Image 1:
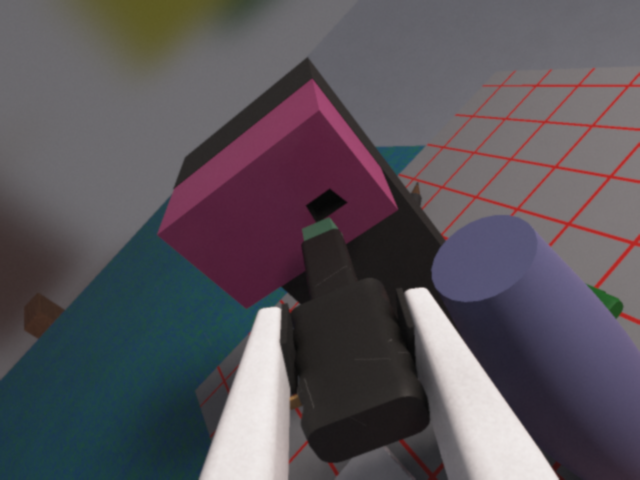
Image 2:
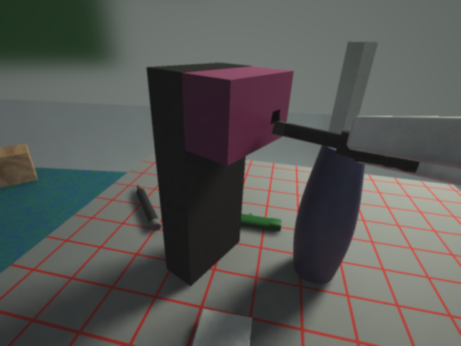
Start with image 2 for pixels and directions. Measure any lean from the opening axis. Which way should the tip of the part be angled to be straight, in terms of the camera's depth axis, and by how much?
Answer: Away from the camera, 3°
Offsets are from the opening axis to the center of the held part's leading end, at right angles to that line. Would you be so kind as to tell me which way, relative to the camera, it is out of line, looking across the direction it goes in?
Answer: Toward the camera
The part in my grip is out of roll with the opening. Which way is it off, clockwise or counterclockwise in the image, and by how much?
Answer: Clockwise, by 15°.
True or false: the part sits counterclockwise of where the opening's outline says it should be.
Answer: False.
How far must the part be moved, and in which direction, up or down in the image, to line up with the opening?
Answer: 6.7 mm up
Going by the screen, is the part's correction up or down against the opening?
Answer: The correction is up on the screen.
